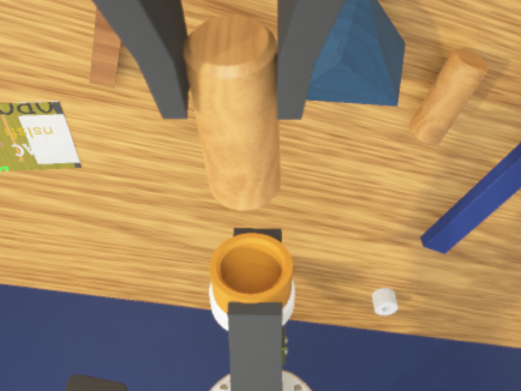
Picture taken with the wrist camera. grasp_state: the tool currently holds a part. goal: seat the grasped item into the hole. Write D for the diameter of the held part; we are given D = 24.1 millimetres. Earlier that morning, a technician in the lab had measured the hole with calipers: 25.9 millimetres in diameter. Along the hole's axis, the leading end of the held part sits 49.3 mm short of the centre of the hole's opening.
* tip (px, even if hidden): (245, 185)
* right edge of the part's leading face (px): (275, 183)
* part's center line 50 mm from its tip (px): (231, 64)
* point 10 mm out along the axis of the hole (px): (250, 250)
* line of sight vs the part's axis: 40°
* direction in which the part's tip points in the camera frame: [0.03, 0.52, 0.85]
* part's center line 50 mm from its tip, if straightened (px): (238, 52)
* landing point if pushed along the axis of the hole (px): (250, 271)
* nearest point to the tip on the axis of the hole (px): (246, 178)
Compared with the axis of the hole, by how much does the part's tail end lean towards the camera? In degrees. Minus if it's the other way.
5
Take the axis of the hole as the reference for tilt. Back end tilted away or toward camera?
toward
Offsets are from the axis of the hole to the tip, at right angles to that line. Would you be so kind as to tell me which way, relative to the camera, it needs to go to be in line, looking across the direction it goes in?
Away from the camera
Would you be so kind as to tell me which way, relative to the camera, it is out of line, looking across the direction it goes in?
Toward the camera
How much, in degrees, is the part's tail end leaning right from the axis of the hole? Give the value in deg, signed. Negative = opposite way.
-2
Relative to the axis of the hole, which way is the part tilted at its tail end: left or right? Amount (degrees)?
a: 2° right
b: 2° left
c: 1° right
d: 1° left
b
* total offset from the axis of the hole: 3.4 mm
